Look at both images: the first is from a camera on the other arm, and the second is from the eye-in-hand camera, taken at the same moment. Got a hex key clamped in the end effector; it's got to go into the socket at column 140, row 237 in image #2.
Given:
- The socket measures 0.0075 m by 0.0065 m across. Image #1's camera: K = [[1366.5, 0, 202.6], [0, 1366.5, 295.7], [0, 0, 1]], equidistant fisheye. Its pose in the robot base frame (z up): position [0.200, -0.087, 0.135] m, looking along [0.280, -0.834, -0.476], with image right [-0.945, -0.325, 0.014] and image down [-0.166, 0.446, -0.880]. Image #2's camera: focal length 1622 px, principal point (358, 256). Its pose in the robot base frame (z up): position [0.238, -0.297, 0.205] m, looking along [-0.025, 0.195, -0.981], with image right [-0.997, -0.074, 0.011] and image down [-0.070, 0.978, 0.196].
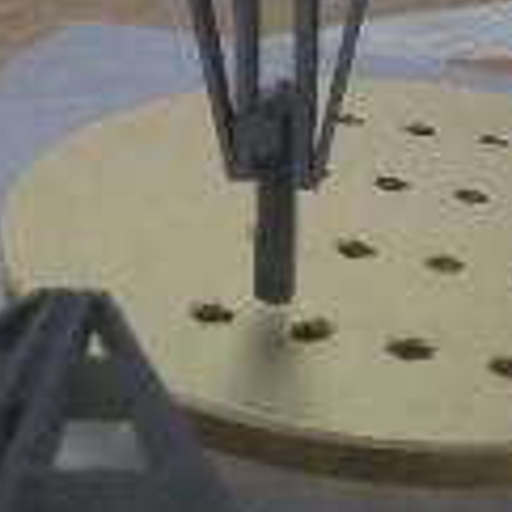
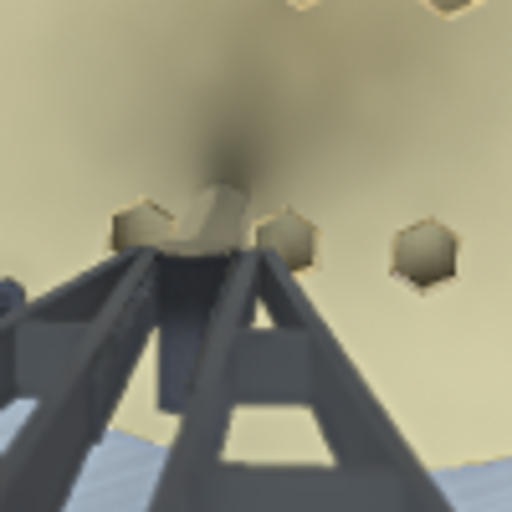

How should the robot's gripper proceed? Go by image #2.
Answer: Turn the hex key 2.5° clockwise, as seen from its rear end. Shift the hex key 9.2 mm to the left and 3.1 mm toward the bottom of the picture. Then push it straight in.
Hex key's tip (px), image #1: (275, 296)
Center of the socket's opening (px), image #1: (212, 311)
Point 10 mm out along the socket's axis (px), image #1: (213, 253)
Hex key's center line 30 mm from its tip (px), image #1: (278, 116)
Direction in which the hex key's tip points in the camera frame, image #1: [0.01, 0.87, 0.50]
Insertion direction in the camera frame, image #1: [-0.01, 0.88, 0.48]
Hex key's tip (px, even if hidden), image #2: (223, 212)
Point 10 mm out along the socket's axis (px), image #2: (128, 255)
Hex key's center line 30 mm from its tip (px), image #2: (193, 280)
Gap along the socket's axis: 2.3 mm
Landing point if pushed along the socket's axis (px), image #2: (224, 208)
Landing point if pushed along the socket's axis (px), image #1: (274, 309)
